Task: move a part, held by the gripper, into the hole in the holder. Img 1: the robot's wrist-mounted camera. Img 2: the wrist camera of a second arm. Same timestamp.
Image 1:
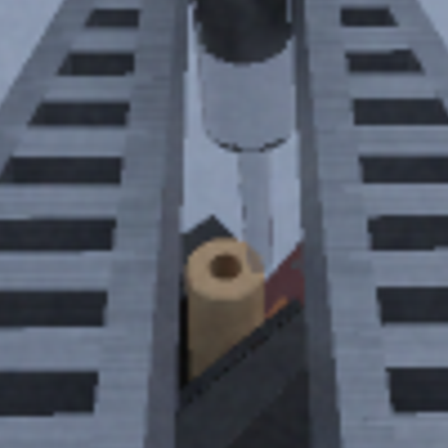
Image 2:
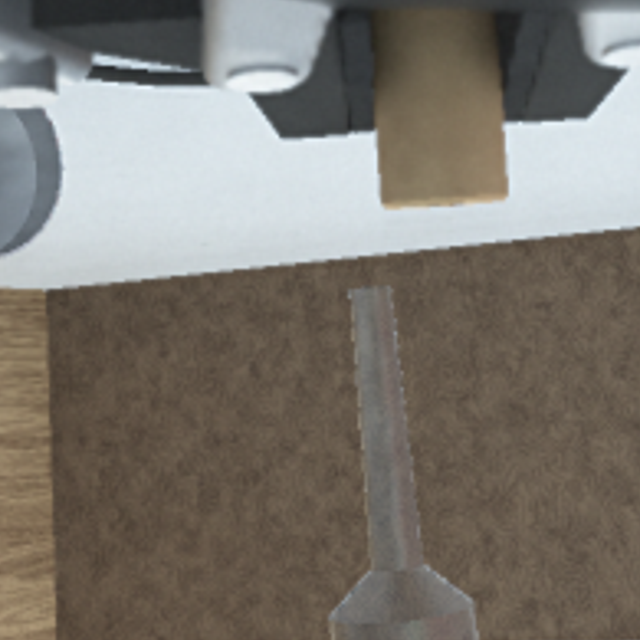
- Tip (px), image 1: (260, 263)
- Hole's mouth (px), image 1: (225, 267)
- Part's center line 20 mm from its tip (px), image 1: (252, 140)
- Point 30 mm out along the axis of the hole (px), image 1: (222, 85)
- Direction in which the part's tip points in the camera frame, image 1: [0.06, 0.84, 0.54]
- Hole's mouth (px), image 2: (445, 205)
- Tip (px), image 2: (370, 287)
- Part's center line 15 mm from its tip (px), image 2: (390, 491)
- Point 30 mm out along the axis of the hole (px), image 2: (475, 616)
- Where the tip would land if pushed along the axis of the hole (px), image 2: (365, 211)
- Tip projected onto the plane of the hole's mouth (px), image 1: (260, 295)
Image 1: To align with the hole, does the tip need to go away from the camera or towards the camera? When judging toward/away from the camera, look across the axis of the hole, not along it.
Away
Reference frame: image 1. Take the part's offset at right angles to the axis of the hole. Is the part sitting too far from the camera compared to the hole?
No
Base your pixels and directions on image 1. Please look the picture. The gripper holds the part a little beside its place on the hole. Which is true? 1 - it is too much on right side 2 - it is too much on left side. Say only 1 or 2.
1
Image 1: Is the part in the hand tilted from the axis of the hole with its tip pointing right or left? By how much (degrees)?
3° right
